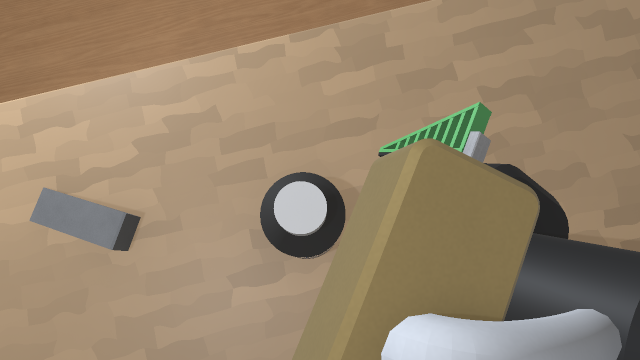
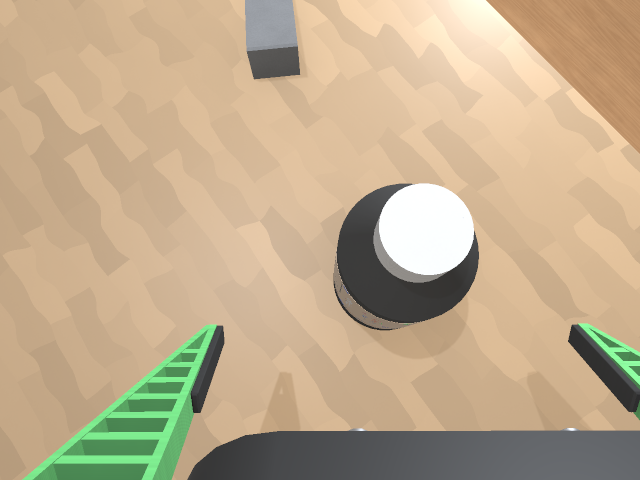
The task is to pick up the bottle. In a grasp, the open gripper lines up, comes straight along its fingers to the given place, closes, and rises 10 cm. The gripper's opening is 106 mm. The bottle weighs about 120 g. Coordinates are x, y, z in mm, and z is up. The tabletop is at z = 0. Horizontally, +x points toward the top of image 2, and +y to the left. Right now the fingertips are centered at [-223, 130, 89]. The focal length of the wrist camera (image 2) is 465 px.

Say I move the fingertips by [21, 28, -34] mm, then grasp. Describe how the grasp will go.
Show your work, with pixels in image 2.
Open fingertips: [173, 282] and [445, 281]
Their height above the table: 55 mm
Way in: a finger hits the bottle at [460, 297].
Answer: A finger hits the bottle on the way in.
